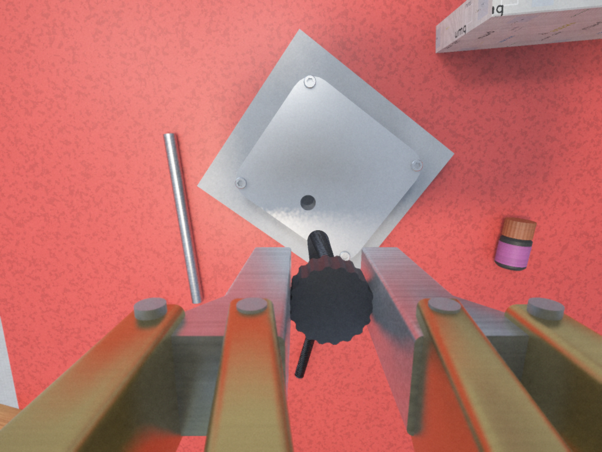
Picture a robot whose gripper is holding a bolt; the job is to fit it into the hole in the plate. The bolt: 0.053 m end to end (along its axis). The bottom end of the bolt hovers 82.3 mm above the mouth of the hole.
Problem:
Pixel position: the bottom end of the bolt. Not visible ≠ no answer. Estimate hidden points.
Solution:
(317, 240)

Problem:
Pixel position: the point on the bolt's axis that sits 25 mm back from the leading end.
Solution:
(322, 263)

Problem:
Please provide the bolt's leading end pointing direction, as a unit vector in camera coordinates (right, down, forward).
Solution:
[0.00, -0.26, 0.96]

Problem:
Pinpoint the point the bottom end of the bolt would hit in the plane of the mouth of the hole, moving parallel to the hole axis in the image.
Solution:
(310, 202)

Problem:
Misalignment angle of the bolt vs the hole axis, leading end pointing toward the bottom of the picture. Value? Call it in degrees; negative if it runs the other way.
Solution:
-1

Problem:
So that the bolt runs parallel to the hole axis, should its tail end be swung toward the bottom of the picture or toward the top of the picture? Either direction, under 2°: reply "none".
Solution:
none

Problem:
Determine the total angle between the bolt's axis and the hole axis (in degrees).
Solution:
1
